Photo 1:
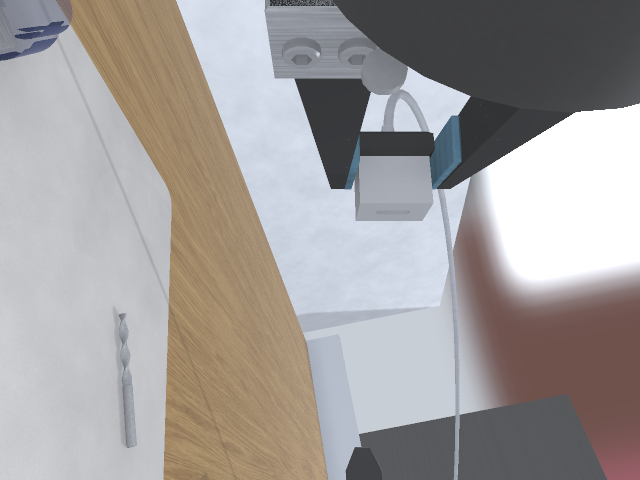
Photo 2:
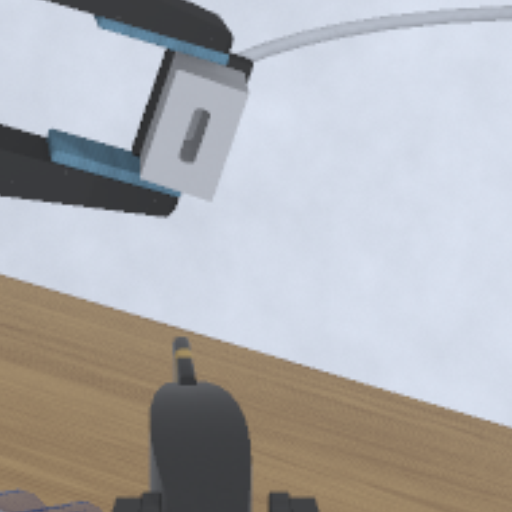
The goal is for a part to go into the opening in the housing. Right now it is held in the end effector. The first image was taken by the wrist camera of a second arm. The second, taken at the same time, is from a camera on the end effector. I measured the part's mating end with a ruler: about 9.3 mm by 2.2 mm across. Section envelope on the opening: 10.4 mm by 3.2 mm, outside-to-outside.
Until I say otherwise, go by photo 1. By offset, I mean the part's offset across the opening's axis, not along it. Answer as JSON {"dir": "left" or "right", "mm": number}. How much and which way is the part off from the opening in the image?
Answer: {"dir": "left", "mm": 11.6}
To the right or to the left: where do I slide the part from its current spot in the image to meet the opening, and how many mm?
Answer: To the right, 11.6 mm
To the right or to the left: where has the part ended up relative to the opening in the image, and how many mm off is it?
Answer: To the left, 11.6 mm
